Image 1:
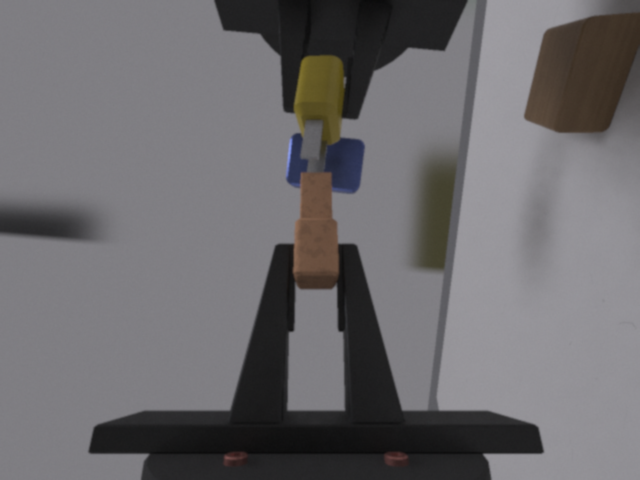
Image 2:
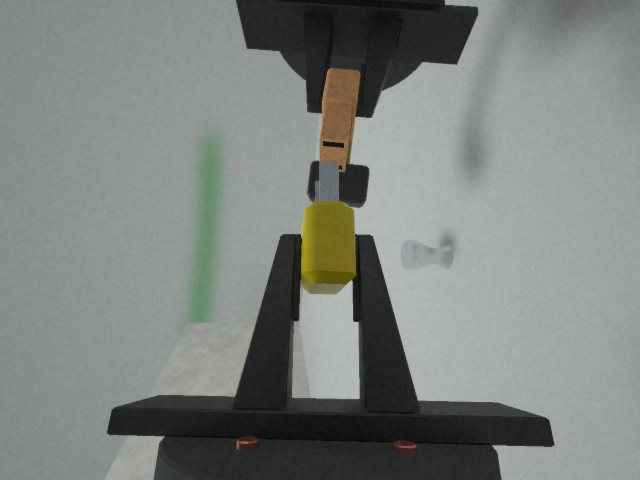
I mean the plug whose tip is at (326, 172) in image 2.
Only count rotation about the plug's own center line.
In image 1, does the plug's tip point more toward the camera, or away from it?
Toward
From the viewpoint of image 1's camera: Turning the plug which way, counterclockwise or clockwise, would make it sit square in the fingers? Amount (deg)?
8° clockwise
